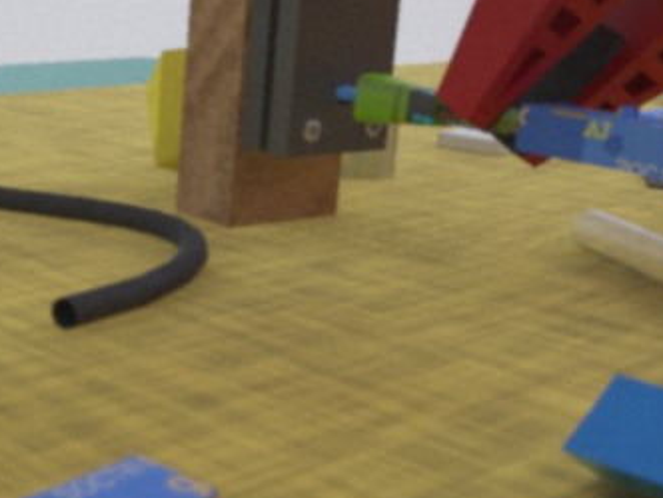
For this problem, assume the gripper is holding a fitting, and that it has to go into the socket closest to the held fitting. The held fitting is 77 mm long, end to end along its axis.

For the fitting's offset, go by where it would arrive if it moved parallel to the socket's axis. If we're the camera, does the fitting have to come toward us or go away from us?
away from us
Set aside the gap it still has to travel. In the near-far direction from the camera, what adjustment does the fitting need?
Move it farther from the camera.
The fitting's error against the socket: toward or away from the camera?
Toward
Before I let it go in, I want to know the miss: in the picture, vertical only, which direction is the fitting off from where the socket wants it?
Up
